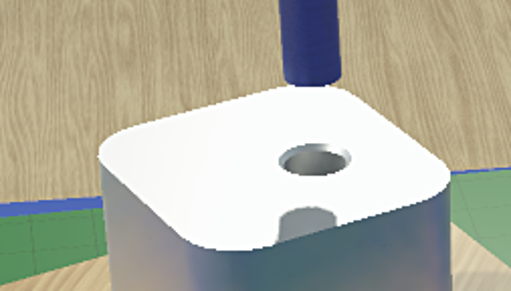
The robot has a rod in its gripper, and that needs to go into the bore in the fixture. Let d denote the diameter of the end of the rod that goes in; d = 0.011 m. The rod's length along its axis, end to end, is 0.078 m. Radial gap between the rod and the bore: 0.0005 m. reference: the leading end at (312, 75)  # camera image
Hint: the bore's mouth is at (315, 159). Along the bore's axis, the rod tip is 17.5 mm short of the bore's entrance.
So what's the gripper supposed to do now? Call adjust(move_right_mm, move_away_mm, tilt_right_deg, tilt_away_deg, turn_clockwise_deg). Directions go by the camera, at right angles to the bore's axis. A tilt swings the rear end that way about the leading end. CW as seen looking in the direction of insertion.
adjust(-0.3, 0.0, 1, 0, 0)

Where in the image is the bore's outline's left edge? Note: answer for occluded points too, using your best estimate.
(283, 161)

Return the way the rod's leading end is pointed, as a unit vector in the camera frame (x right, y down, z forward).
[0.03, 0.83, 0.55]

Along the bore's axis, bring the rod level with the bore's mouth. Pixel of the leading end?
(316, 159)

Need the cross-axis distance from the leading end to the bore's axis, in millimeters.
0.3 mm

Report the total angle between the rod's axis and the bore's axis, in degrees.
0.6°
